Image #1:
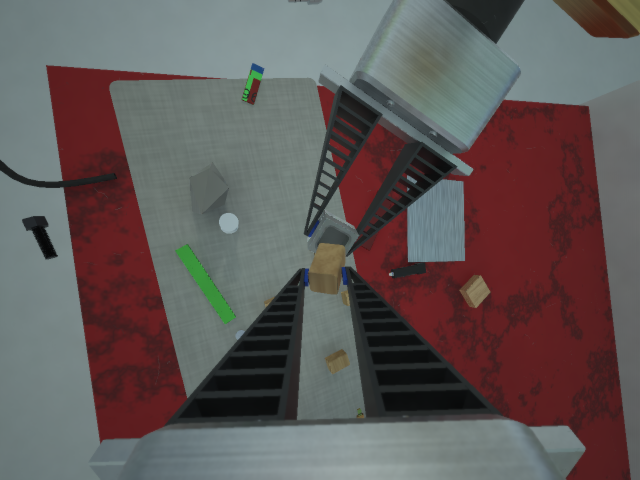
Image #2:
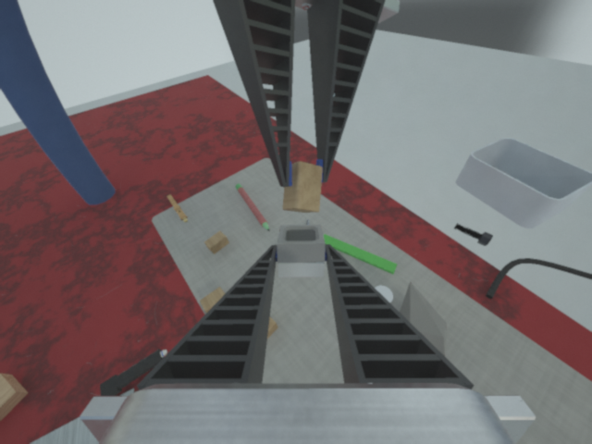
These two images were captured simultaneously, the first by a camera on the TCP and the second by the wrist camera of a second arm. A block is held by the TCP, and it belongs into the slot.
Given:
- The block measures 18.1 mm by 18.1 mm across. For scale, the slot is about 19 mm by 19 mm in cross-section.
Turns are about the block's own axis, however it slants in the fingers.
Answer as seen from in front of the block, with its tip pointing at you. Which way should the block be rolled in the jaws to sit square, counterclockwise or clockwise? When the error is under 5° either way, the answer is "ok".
ok
